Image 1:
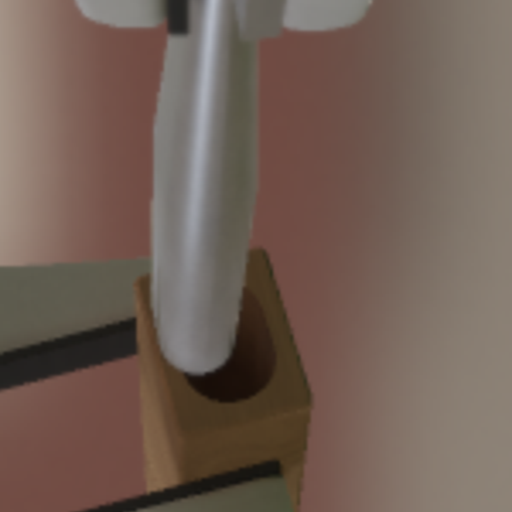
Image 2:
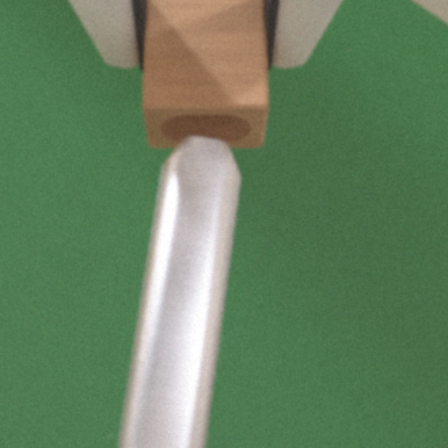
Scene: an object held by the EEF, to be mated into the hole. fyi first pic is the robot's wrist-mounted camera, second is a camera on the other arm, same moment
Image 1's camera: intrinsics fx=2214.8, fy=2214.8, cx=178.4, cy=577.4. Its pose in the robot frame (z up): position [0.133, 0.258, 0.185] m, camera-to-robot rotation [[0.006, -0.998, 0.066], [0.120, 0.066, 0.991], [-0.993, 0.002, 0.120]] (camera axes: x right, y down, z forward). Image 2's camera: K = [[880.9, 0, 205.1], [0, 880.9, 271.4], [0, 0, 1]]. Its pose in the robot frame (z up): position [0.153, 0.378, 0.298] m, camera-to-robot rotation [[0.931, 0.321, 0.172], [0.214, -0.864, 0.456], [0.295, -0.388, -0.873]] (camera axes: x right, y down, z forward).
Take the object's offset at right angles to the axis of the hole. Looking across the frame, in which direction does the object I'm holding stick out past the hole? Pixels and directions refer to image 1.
To the left.

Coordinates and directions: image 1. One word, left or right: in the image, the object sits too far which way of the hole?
left

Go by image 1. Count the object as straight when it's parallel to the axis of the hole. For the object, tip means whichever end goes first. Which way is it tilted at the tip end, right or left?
left

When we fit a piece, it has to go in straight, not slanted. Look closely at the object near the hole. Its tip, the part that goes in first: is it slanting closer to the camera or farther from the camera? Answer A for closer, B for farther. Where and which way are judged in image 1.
B

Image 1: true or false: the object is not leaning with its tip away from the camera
false

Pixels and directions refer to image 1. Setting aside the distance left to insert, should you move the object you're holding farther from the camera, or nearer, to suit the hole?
Farther

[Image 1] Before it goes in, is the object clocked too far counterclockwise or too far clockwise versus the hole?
clockwise
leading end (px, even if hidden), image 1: (191, 330)
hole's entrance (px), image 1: (222, 339)
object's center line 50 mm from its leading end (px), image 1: (211, 88)
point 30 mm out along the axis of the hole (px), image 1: (226, 169)
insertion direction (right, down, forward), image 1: [0.01, 0.32, 0.95]
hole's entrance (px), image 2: (205, 129)
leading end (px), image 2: (205, 144)
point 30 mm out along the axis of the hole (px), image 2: (205, 352)
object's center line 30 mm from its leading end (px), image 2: (172, 374)
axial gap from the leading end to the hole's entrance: 3.5 mm
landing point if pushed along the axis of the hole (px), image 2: (205, 119)
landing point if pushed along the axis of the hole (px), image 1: (191, 347)

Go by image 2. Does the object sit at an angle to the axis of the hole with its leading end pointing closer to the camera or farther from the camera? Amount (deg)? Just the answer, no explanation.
0°
